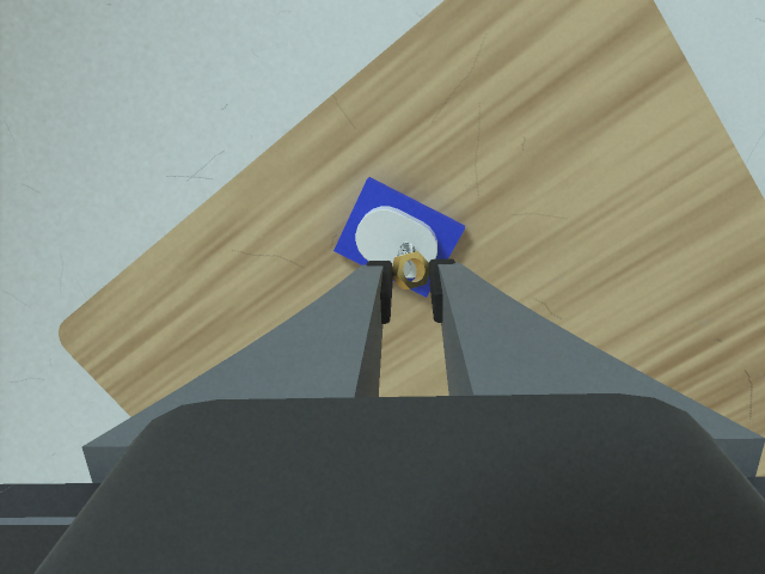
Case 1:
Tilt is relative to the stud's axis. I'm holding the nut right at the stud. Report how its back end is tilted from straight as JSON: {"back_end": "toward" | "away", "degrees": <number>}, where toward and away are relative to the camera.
{"back_end": "toward", "degrees": 29.0}
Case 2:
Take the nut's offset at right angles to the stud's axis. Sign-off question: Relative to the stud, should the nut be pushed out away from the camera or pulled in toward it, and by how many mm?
Out away from the camera, 6.3 mm
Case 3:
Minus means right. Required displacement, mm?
1.5 mm
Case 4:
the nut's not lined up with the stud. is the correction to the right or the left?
to the left
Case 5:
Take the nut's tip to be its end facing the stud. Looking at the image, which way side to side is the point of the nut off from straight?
Left
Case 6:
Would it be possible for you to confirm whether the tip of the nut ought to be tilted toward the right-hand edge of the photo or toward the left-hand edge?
It ought to be tilted toward the right-hand edge.
